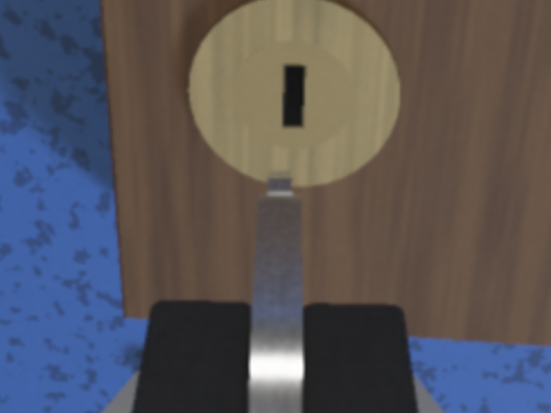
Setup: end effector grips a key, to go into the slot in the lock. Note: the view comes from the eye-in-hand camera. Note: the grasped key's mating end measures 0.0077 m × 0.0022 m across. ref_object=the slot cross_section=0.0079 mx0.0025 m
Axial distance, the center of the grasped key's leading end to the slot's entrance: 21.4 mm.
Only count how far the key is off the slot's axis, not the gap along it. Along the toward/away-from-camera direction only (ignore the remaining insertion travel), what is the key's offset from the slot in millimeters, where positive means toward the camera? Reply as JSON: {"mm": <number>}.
{"mm": 1.7}
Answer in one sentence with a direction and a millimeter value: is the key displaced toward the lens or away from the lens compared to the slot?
It is displaced 1.7 mm toward the lens.
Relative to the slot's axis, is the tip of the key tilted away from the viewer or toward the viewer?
away
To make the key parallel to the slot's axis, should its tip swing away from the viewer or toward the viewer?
toward
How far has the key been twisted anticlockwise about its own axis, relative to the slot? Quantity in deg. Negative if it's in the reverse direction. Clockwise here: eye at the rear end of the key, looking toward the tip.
0.4
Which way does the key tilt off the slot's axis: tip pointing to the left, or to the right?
left
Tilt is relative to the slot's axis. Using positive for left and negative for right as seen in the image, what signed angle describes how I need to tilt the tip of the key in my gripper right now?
-3.7°
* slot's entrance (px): (293, 96)
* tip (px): (279, 181)
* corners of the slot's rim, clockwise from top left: (283, 63), (305, 64), (303, 127), (281, 126)
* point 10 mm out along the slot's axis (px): (287, 139)
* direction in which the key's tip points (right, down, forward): [0.02, -0.56, 0.83]
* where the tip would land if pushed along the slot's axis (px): (294, 83)
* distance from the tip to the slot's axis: 1.7 mm
